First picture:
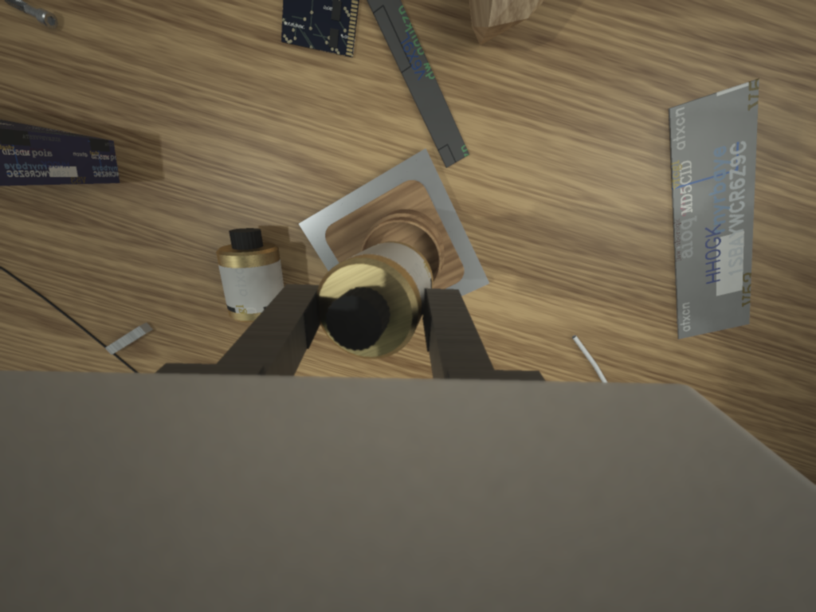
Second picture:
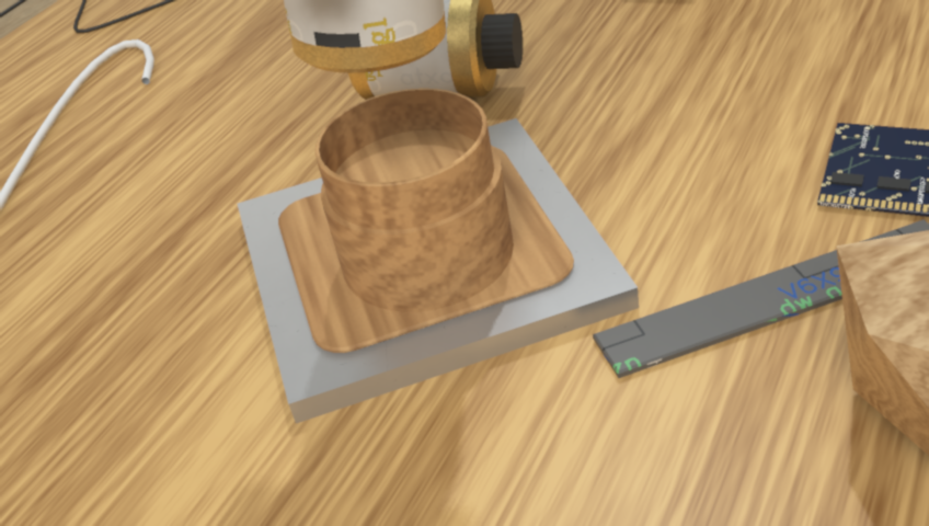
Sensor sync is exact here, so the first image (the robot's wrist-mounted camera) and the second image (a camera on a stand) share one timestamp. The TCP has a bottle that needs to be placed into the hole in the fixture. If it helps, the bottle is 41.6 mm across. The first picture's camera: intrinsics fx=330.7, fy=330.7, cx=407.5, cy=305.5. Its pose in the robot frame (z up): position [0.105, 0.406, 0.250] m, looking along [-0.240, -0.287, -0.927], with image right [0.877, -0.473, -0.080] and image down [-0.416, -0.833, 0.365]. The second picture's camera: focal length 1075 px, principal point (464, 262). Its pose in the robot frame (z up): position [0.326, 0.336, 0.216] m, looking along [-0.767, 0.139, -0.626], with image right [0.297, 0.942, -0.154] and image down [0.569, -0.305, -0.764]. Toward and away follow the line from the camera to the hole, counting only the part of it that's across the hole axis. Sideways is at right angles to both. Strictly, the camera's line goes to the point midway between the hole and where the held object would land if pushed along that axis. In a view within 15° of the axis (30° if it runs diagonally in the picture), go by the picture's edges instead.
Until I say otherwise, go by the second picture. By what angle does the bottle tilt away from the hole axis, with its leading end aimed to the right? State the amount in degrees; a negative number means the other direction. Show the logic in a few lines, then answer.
Leading end at (370, 44)
10 mm back along its center line: (365, 8)
If it were straight, that would be at (362, 10)
The difference has a component of 3.2 px to the right
At about 3.78 px/mm, that's 3.2 / 3.78 = 0.8 mm
Its rear end leans asin(0.8 / 10) = 5° that way, so its leading end points to the left
Answer: -5
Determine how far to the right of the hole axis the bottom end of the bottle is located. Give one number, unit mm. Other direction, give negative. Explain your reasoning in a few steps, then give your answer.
Leading end at (370, 44), hole at (400, 133)
Gap along the axis ≈ 28.8 mm
Pushed straight in, it lands at (391, 133)
Its miss has a component of 8.6 px to the left
Scale that way ≈ 3.49 px/mm
Offset = 8.6 / 3.49 = 2.5 mm
Answer: -2.5
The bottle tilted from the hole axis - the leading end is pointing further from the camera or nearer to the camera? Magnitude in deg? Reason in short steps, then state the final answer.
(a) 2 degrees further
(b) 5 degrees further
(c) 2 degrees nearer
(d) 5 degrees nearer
Leading end at (370, 44)
10 mm back along its center line: (365, 8)
If it were straight, that would be at (362, 10)
The difference has a component of 1.4 px further from the camera
At about 1.63 px/mm, that's 1.4 / 1.63 = 0.9 mm
Its rear end leans asin(0.9 / 10) = 5° that way, so its leading end points nearer to the camera
Answer: d
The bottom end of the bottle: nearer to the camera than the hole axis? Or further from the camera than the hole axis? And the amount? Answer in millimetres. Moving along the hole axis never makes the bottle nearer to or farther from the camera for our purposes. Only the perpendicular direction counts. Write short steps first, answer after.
The second picture: leading end at (370, 44), hole at (400, 133)
The first picture: leading end at (394, 280), hole at (400, 262)
Let g be the gap along the axis, d the offset away from the second picture's camera, and s the offset to the right in the second picture
s ≈ -2.5 mm
In the second picture it looks 25.1 mm out along the axis: 0.85 g + 0.52 d = 25.1
In the first picture it looks 1.0 mm across the axis (right is positive): -0.73 d - 0.69 s = 1.0
Solving: g = 28.9 mm, d = 1.0 mm
Answer: further, 1.0 mm
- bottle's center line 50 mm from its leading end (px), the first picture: (365, 311)
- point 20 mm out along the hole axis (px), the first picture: (396, 271)
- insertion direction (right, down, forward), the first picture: [0.08, -0.37, 0.93]
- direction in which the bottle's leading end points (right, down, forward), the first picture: [0.19, -0.31, 0.93]
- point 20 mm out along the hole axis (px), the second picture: (386, 72)
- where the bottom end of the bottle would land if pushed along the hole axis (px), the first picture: (400, 266)
